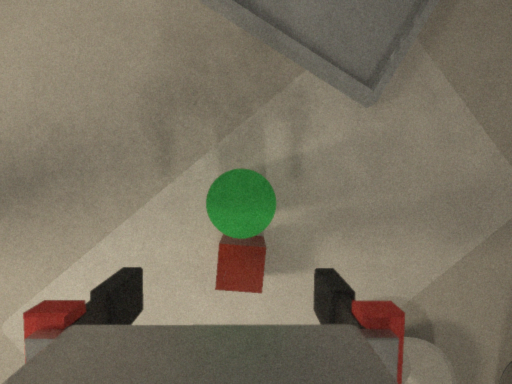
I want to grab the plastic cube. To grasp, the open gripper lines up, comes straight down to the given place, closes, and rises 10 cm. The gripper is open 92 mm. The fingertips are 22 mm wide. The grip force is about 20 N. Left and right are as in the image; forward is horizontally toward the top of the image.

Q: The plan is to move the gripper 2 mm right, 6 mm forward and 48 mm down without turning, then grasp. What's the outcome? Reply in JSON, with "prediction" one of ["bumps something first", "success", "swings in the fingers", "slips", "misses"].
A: {"prediction": "misses"}

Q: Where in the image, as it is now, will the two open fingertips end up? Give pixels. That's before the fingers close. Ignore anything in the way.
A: [173, 252] and [300, 253]

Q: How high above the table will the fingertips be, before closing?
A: 37 mm

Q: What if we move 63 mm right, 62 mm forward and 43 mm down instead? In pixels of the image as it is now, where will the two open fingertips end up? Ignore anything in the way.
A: [258, 174] and [388, 175]

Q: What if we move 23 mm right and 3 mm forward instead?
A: [186, 283] and [355, 284]

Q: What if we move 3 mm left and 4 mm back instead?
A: [137, 297] and [307, 297]

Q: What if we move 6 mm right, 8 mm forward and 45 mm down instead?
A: [177, 251] and [306, 252]
